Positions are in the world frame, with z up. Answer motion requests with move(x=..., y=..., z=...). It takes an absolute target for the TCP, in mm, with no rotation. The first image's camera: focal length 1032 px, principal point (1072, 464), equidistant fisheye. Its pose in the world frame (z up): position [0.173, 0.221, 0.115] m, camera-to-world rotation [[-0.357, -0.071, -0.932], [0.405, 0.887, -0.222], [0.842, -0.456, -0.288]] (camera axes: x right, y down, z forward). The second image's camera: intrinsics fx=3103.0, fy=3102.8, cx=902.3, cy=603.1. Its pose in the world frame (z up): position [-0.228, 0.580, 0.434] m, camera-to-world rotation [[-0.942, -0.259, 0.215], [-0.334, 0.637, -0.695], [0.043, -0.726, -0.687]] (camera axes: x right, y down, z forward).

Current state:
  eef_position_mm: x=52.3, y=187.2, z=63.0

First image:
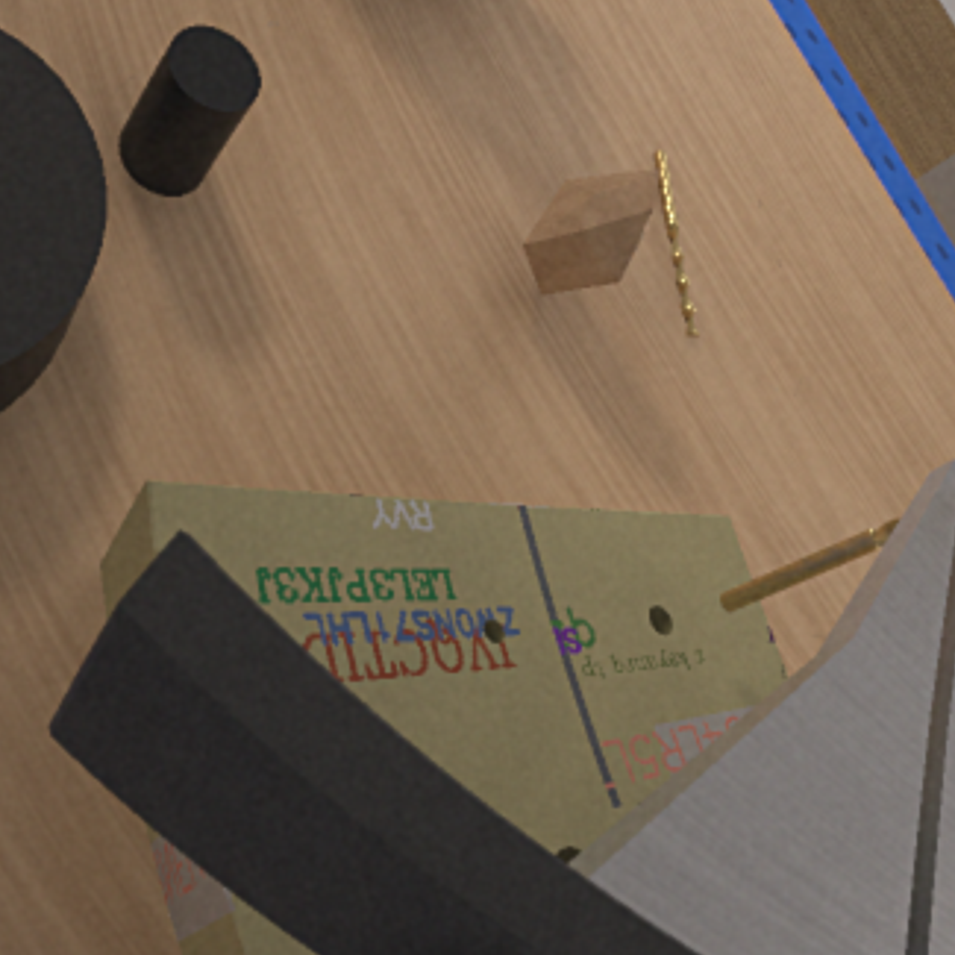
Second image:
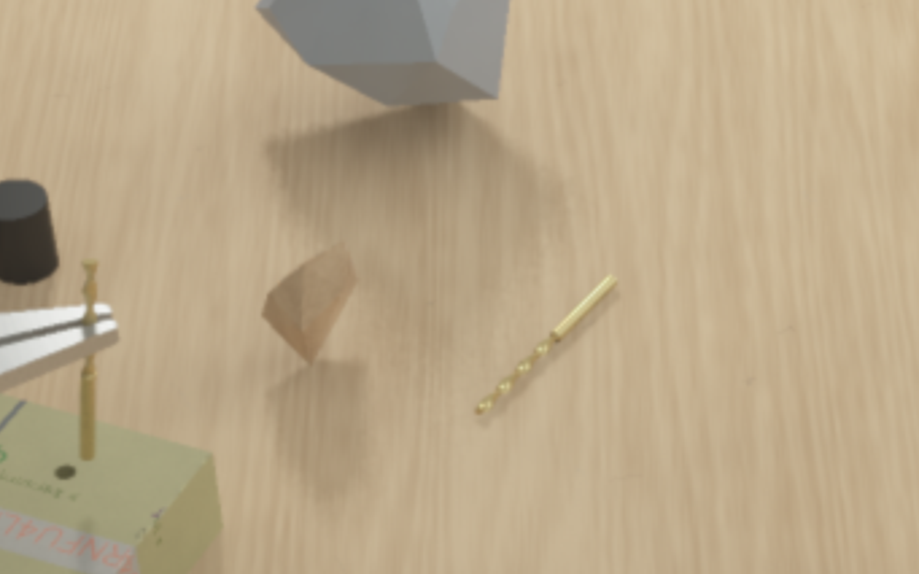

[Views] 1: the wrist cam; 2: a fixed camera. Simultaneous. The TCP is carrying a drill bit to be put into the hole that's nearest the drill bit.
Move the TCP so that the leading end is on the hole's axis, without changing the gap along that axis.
move(x=58.7, y=186.6, z=63.0)
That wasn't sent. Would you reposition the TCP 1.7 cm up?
move(x=52.3, y=187.2, z=80.0)
